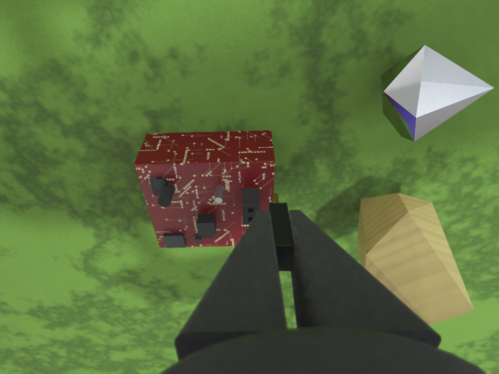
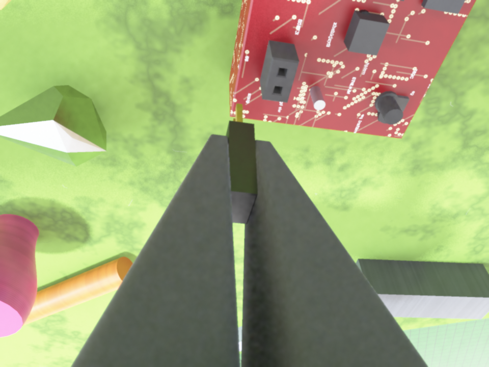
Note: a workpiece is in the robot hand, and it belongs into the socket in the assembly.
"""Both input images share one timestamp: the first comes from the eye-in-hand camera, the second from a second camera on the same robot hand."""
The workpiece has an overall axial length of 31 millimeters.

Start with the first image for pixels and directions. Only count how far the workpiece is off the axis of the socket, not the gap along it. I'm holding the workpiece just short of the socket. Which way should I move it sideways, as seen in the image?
Left.
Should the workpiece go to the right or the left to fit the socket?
It should go to the left.
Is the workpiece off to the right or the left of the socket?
It's off to the right.
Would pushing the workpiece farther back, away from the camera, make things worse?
No
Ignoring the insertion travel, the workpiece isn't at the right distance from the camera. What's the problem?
It's too close to the camera.
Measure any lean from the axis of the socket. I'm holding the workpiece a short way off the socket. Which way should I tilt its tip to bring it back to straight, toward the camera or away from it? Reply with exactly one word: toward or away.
toward
